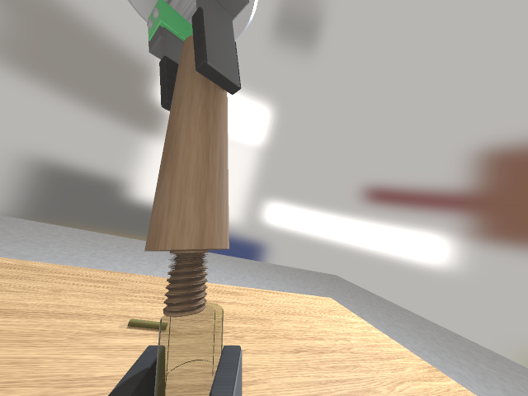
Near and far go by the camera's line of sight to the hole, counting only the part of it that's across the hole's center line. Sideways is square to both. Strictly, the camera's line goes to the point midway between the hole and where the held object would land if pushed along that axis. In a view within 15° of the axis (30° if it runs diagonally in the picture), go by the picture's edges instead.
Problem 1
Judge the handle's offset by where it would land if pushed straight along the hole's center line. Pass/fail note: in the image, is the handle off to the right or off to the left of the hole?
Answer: Off to the left
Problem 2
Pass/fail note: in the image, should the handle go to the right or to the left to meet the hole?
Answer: To the right
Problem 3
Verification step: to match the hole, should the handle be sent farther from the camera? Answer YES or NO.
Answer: YES
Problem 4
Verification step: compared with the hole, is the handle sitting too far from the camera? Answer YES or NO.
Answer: NO
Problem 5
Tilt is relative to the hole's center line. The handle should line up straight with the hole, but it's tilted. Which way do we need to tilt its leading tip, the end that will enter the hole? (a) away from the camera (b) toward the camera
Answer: a
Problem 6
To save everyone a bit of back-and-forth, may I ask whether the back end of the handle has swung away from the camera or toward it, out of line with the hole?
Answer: Away
